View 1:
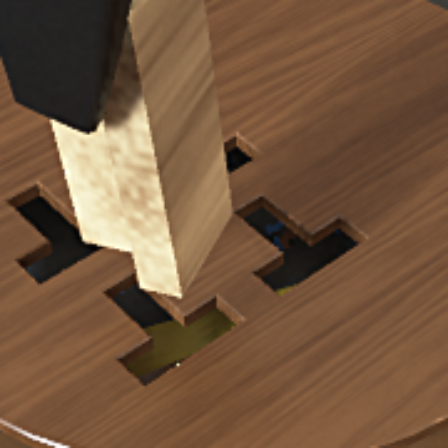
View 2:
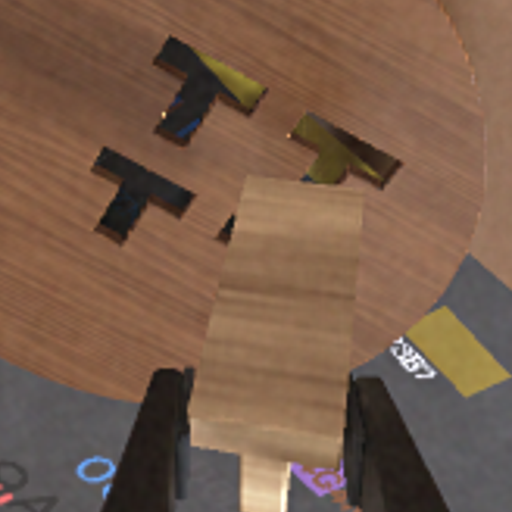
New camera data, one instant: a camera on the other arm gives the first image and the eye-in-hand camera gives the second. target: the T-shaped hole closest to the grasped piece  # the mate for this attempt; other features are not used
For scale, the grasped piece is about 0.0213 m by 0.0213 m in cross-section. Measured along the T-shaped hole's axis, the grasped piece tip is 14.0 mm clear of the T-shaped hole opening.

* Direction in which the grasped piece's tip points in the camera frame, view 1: [0.01, 0.64, 0.76]
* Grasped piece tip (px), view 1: (150, 243)
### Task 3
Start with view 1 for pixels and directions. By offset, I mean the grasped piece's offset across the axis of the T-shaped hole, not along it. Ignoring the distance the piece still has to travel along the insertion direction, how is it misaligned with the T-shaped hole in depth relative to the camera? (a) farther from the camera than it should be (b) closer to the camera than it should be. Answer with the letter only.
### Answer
a
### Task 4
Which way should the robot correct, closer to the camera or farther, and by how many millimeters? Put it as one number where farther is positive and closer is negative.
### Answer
-3.8 mm
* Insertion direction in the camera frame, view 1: [-0.06, 0.59, 0.81]
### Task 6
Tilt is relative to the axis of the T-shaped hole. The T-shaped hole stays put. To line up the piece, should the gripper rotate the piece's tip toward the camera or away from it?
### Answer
Rotate the tip 4.6° away from the camera.
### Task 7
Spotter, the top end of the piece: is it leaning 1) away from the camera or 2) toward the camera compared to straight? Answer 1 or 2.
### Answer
1
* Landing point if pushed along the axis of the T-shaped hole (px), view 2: (307, 179)
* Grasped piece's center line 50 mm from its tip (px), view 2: (262, 471)
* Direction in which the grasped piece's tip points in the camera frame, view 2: [0.19, -0.51, 0.84]
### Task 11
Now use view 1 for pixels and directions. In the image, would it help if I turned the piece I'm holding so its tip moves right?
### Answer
No
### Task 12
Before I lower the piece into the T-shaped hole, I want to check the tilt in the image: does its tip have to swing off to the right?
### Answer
No
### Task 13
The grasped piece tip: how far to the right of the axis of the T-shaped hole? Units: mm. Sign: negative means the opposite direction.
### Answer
0.6
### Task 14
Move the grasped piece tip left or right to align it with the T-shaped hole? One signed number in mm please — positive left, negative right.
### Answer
0.6
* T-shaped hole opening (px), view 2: (325, 175)
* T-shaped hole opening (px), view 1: (156, 315)
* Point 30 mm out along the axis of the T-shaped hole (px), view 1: (138, 190)
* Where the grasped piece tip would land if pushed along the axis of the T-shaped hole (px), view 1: (157, 298)
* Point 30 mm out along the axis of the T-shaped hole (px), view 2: (318, 279)
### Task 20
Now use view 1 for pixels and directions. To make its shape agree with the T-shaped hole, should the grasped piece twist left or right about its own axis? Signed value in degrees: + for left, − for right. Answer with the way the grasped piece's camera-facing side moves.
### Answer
27.8
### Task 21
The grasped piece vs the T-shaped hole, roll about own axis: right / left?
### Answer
Right
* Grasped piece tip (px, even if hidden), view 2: (302, 223)
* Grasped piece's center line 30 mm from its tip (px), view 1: (118, 93)
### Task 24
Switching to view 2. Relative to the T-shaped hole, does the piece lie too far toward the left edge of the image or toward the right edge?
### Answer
It lies too far toward the left edge.
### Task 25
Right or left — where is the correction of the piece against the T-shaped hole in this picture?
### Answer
Right
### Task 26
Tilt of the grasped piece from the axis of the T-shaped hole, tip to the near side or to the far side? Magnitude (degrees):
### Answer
Near side, 4.9°
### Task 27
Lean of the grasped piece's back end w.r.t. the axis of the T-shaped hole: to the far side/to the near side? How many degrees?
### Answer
Far side, 4.9°
